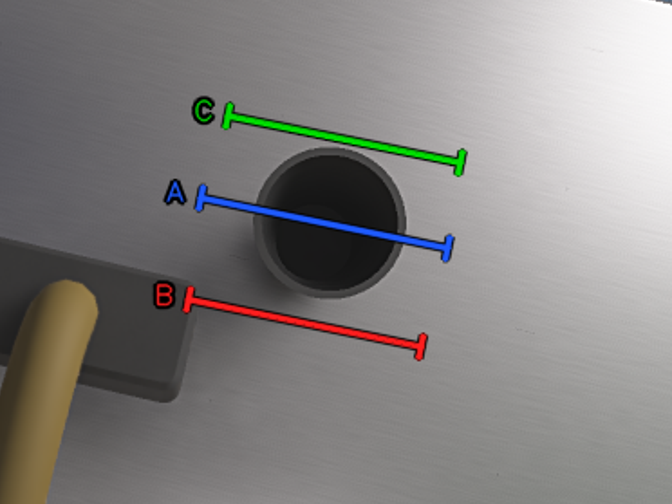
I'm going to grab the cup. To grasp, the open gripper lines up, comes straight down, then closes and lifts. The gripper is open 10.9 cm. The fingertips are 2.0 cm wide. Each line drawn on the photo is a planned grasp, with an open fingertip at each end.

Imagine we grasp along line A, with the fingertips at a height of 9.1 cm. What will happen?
It's held firmly, and lifts cleanly.
